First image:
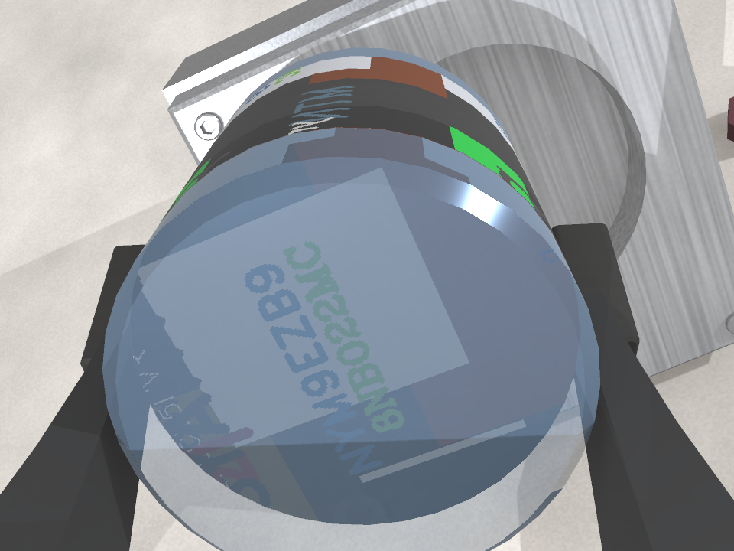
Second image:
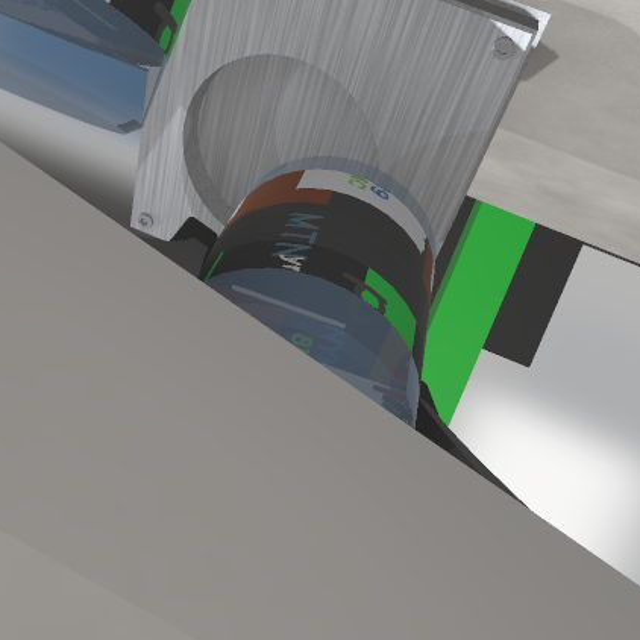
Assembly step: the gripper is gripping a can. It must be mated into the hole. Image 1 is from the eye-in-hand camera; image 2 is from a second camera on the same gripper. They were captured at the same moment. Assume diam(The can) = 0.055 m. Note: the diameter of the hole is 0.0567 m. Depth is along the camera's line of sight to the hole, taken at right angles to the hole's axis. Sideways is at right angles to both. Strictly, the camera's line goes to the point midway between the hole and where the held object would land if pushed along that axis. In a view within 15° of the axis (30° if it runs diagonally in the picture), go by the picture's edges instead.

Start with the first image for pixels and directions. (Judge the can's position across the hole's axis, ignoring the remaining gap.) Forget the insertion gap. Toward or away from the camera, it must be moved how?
Away from the camera
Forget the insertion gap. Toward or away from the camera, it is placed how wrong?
Too much toward the camera
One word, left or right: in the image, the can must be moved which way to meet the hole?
right
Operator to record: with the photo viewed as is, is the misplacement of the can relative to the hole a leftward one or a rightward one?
Leftward
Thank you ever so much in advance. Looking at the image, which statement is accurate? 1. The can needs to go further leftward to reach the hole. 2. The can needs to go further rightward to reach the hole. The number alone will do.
2
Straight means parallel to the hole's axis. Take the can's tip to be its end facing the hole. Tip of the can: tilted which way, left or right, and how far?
5° to the right
